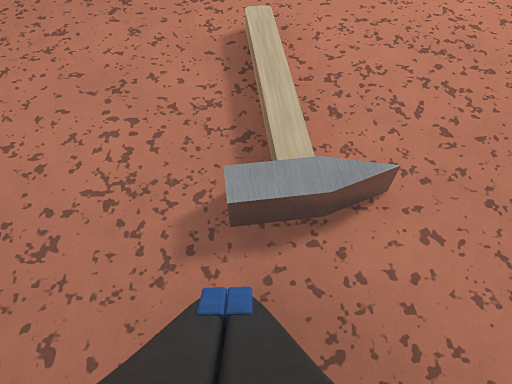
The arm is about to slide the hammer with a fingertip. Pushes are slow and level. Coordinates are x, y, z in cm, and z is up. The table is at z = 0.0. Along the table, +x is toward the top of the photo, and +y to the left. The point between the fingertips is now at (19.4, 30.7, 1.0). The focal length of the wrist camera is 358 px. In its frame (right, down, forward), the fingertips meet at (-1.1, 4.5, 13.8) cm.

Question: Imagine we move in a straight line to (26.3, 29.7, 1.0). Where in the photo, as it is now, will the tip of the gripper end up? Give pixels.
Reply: (255, 168)

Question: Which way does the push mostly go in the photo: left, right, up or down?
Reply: up

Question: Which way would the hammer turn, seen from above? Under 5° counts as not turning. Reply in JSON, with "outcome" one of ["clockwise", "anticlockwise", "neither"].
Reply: {"outcome": "clockwise"}
